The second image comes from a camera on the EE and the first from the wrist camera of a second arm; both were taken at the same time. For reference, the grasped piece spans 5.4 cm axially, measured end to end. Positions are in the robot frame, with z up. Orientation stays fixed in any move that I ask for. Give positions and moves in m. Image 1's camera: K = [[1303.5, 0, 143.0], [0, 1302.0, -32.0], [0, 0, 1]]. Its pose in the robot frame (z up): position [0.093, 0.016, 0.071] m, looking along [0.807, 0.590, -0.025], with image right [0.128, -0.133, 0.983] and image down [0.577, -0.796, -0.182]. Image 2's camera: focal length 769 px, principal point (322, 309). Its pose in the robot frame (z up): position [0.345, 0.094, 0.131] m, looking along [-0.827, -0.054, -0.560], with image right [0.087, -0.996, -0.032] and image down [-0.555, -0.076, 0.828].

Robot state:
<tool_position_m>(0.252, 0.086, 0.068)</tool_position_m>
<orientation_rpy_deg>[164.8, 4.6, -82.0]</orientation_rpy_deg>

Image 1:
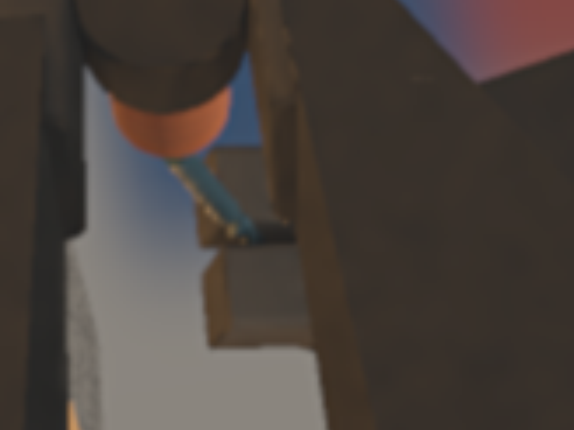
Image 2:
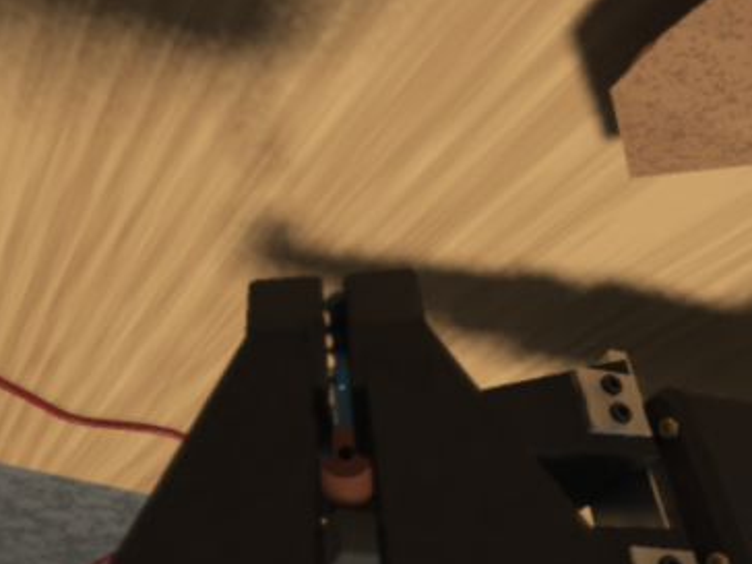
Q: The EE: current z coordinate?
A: 0.068 m

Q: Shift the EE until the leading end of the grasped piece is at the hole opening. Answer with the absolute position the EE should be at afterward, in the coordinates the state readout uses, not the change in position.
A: (0.239, 0.084, 0.069)
